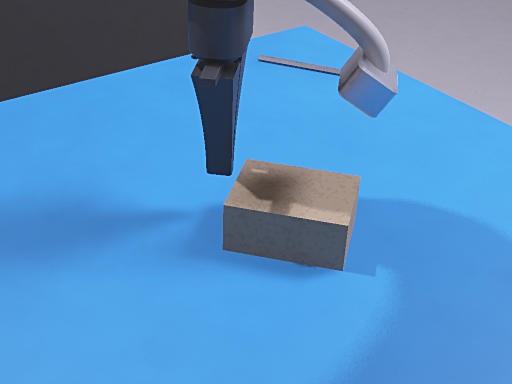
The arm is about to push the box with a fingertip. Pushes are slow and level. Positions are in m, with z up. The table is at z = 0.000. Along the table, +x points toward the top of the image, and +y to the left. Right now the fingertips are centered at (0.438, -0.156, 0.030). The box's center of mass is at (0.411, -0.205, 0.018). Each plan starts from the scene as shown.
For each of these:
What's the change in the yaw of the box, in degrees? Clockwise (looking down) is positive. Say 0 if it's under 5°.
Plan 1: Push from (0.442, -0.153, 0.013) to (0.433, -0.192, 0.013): 12
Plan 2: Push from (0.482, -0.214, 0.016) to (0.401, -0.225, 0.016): 28
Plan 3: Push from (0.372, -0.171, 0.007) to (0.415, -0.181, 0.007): 31
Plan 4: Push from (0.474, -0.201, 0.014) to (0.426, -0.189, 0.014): -19
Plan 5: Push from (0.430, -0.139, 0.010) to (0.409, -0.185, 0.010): -8
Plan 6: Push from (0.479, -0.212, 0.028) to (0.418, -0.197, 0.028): -12
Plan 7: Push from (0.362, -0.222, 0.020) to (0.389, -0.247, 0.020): -25
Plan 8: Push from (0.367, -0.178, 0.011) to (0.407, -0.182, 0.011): 22
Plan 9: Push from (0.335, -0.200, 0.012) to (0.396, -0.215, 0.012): -12
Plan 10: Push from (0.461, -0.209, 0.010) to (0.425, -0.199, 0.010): -9
